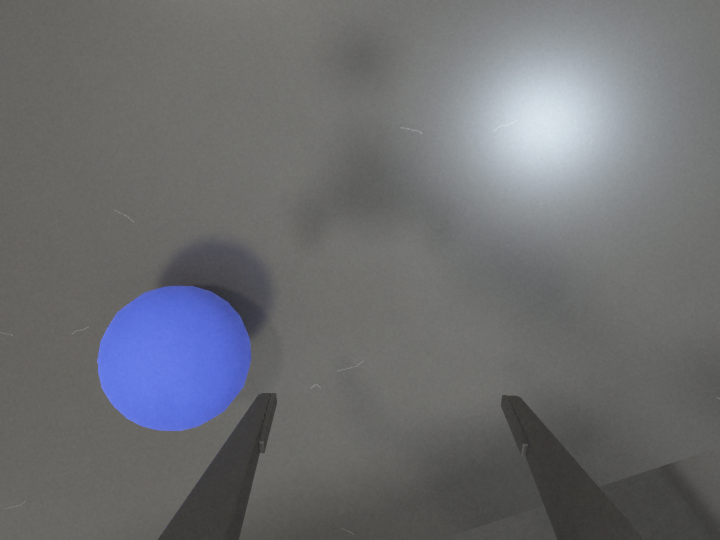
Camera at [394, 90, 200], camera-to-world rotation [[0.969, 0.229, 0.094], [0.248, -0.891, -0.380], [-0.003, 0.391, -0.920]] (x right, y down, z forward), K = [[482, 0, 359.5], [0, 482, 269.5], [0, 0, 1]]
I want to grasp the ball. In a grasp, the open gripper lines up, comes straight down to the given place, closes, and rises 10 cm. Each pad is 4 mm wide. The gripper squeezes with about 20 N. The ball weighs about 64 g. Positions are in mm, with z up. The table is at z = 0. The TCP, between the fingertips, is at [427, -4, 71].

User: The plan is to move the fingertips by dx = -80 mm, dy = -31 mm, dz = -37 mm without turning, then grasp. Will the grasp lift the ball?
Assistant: Yes.
